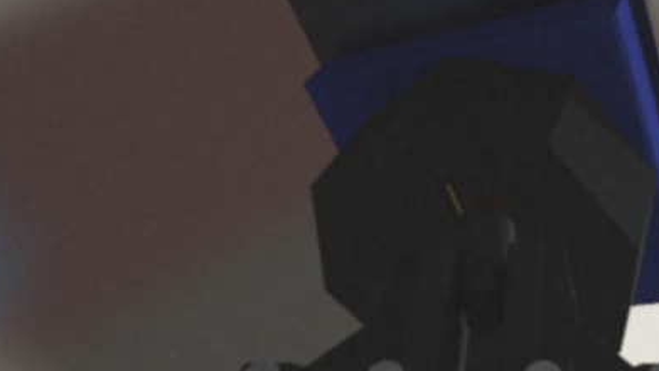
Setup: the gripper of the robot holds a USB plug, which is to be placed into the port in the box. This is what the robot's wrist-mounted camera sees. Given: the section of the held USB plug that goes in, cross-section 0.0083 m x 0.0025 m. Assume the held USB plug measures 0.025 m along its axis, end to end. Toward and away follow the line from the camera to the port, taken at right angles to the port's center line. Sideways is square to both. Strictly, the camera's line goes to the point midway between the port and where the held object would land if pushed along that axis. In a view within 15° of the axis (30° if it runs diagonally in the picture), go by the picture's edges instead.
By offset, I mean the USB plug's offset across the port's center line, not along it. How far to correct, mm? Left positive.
7.9 mm
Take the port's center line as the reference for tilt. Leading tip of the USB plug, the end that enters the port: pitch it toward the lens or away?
Toward the lens
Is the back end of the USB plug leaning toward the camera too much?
Yes
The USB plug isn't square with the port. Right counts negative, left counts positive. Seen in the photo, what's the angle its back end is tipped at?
-8°
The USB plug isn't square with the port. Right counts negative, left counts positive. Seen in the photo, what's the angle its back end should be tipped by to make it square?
8°
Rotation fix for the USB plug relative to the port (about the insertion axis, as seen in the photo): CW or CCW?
CCW
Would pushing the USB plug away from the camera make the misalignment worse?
No
